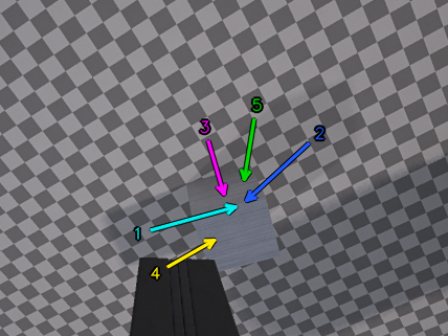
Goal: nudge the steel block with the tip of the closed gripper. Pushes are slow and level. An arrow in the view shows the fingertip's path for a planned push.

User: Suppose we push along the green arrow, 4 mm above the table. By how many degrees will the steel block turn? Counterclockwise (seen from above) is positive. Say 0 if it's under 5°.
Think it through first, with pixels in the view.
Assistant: The push goes from (254, 119) to (244, 179).
In the view, it goes mostly down.
The center of mass is at (231, 217). Projected to the push's height, it's at (227, 205).
The push's line passes right of the center of mass.
Pushing down, right of the center of mass, turns it clockwise.
Answer: -19
